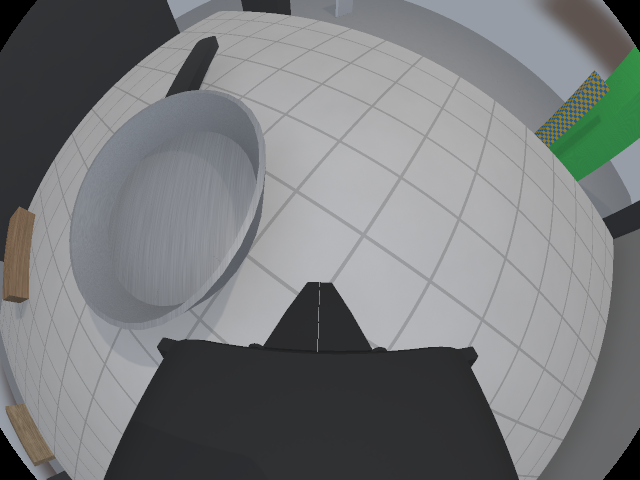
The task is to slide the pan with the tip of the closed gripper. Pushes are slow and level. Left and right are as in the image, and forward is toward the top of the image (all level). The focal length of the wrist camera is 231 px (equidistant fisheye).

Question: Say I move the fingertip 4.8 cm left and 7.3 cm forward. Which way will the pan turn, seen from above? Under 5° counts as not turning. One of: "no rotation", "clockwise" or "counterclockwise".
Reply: counterclockwise

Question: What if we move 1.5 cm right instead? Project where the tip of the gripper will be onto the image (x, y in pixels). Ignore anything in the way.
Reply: (348, 287)

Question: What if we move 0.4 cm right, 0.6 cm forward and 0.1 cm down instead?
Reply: (326, 276)

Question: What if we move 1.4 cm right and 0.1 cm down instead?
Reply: (348, 287)
